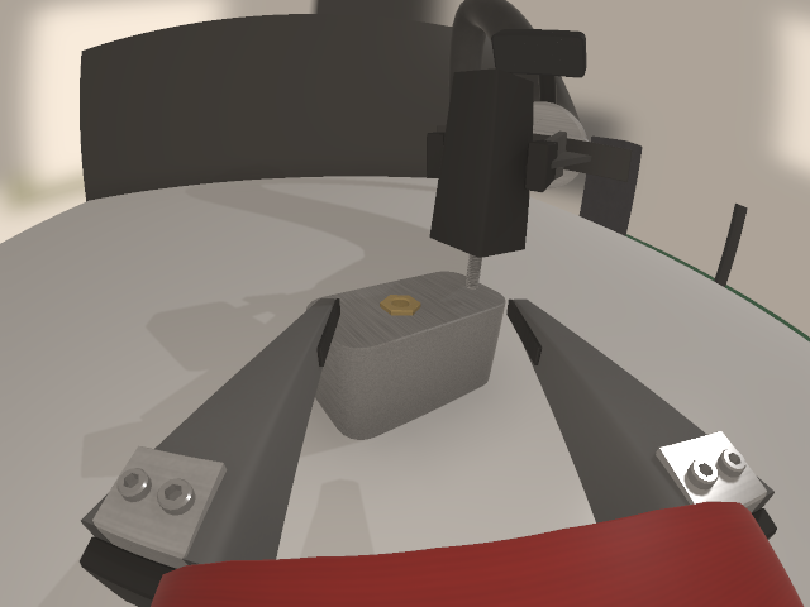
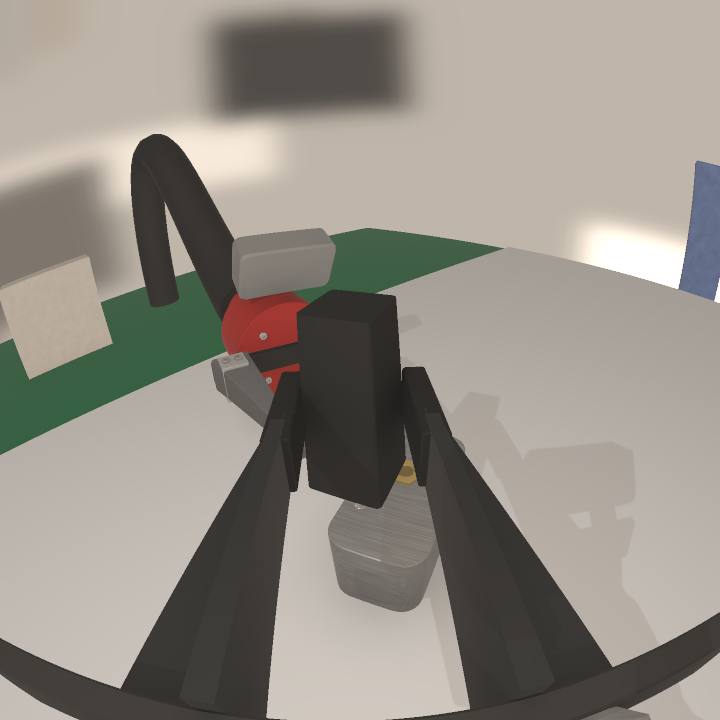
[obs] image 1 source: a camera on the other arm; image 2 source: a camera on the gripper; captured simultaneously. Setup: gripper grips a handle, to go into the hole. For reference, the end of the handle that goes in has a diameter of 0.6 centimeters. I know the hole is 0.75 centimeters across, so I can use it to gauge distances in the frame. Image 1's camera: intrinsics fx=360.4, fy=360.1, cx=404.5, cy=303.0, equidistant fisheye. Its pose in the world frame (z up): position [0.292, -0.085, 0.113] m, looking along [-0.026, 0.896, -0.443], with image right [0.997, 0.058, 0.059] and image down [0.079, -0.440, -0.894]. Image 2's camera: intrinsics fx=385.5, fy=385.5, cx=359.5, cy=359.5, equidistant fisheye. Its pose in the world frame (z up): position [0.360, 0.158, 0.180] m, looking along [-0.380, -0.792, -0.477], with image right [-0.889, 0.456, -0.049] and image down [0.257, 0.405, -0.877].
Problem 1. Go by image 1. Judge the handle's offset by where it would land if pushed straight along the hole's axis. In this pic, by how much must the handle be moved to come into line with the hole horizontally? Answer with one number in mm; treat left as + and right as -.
+29.1 mm

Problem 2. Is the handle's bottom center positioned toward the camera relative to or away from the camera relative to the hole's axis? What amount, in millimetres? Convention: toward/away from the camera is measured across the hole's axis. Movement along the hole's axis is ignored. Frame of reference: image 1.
away, 13.7 mm

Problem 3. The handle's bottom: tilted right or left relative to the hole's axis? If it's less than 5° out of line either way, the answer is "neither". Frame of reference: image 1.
neither
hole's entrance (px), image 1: (400, 302)
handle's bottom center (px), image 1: (471, 286)
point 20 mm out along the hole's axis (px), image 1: (403, 256)
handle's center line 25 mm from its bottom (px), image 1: (479, 231)
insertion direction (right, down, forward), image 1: [-0.06, 0.89, 0.44]
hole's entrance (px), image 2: (405, 470)
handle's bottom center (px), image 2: (360, 504)
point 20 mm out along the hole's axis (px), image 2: (406, 438)
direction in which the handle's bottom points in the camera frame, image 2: [0.04, 0.88, 0.48]
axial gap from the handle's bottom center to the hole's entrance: 4.7 mm
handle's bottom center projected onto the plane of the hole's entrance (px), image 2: (361, 511)
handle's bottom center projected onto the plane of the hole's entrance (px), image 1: (470, 296)

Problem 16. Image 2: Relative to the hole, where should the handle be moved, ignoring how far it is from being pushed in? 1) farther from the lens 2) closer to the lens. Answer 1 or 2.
1
